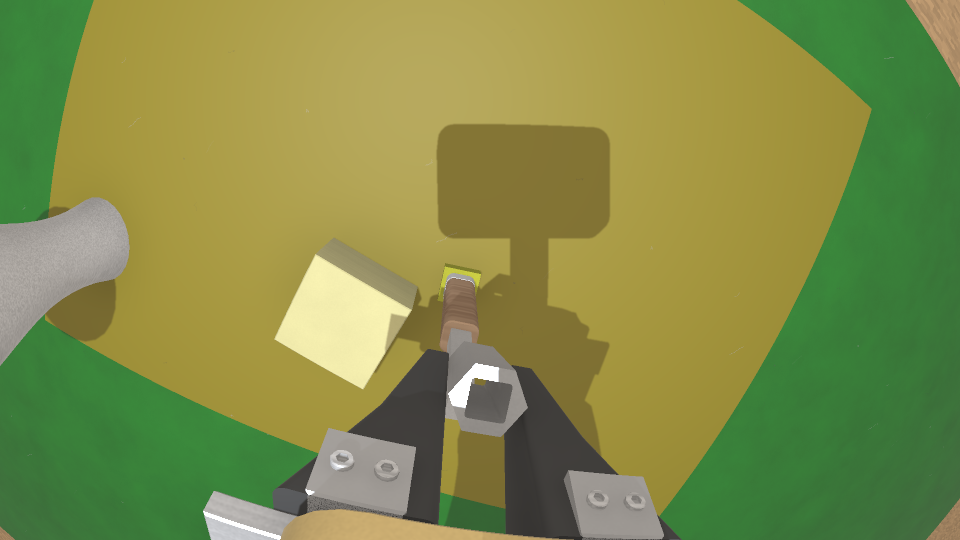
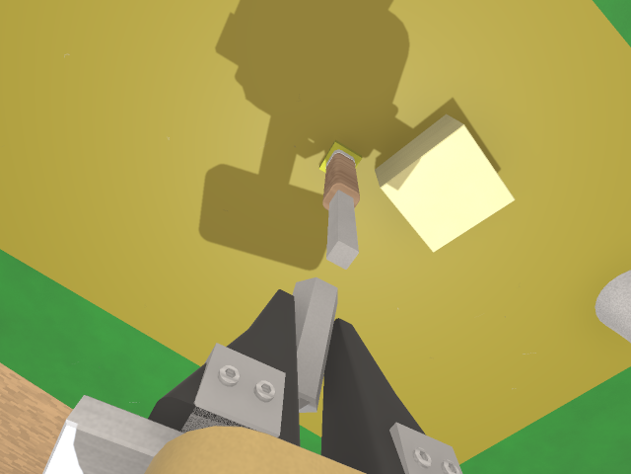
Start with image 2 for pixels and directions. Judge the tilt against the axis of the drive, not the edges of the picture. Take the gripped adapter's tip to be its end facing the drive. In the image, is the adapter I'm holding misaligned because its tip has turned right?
Yes
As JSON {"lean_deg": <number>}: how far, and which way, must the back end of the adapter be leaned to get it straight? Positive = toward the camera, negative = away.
{"lean_deg": 16.9}
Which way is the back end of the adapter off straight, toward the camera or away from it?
Away from the camera, by 16.9°.
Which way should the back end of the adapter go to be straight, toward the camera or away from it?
Toward the camera, by 16.9°.
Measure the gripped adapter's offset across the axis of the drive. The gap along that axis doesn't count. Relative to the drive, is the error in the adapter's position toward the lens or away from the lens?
Away from the lens
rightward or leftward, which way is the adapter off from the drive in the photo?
leftward
